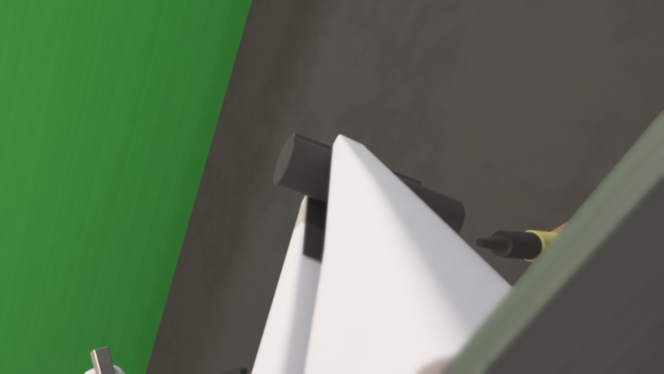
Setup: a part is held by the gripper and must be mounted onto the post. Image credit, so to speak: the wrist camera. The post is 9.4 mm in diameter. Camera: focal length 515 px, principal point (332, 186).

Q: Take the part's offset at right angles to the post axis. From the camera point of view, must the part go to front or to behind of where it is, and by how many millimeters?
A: To front, 2.2 mm
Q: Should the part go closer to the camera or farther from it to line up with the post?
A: Closer
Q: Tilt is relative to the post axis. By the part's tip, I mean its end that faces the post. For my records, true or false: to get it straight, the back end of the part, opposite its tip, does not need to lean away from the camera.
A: True
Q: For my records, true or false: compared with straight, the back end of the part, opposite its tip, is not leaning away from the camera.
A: False
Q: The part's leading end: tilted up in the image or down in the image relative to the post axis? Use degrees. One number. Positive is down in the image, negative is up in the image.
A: 13
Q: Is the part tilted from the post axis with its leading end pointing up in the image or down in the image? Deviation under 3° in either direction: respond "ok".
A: Down
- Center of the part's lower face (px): (450, 221)
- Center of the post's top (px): (479, 242)
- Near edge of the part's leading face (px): (464, 220)
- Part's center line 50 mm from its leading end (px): (297, 165)
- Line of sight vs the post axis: 36°
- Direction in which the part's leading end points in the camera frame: [0.89, 0.32, 0.32]
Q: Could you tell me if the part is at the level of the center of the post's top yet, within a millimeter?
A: No
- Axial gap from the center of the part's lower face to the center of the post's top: 11.5 mm
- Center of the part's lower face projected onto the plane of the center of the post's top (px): (474, 224)
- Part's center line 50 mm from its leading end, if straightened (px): (315, 208)
